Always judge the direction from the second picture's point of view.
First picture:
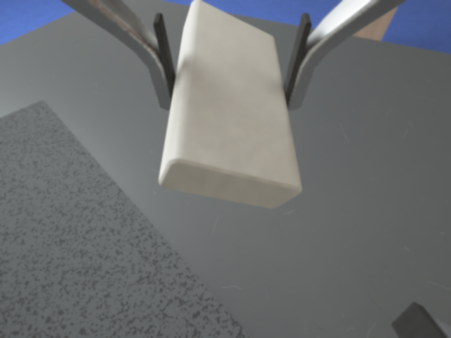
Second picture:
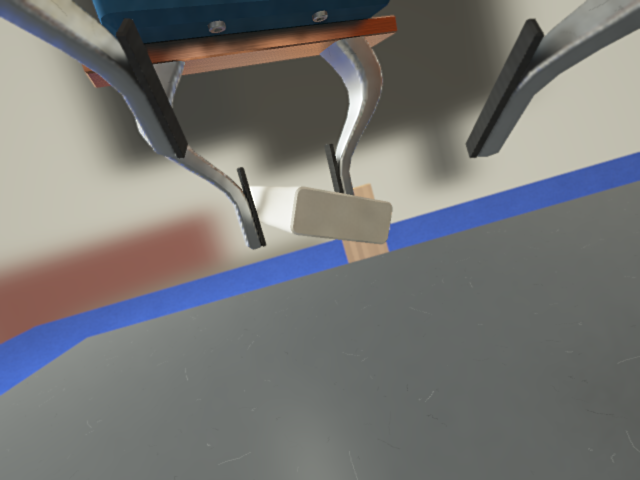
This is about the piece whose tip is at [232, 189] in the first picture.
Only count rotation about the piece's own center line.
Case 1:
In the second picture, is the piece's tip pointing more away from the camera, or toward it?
Toward
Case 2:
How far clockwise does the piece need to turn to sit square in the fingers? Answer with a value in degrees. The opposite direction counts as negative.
-24.8
